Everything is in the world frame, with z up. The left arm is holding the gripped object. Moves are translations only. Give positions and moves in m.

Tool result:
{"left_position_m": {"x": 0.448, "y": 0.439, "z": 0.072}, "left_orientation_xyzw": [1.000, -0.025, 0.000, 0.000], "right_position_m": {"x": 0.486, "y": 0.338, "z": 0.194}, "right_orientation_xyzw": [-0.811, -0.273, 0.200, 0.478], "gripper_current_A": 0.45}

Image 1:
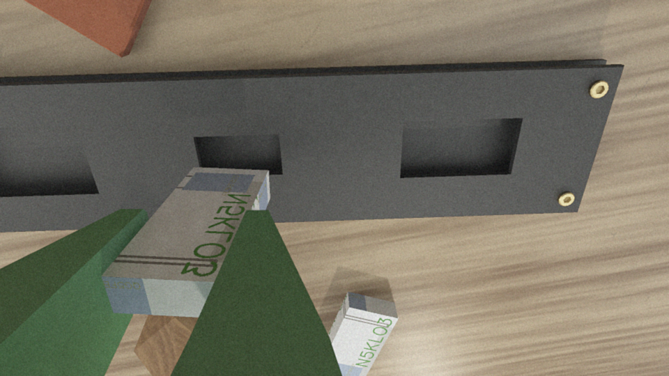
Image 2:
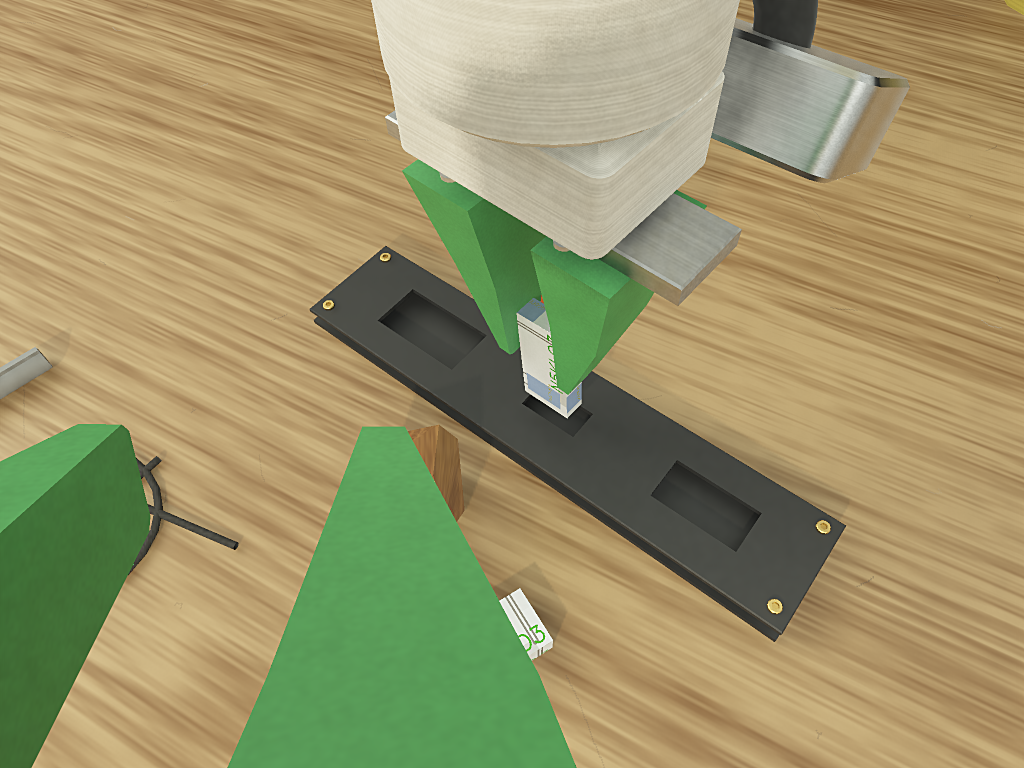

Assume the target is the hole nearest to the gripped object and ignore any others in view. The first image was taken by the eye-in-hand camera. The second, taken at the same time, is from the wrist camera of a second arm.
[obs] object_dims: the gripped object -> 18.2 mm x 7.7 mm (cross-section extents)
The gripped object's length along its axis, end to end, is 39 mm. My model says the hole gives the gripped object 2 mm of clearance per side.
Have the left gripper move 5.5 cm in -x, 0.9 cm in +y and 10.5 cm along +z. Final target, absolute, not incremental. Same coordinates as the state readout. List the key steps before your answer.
Now at {"x": 0.448, "y": 0.439, "z": 0.072}
Move by {"x": -0.055, "y": 0.009, "z": 0.105}
x: 0.448 - 0.055 = 0.393
y: 0.439 + 0.009 = 0.448
z: 0.072 + 0.105 = 0.177
Final answer: {"x": 0.393, "y": 0.448, "z": 0.177}
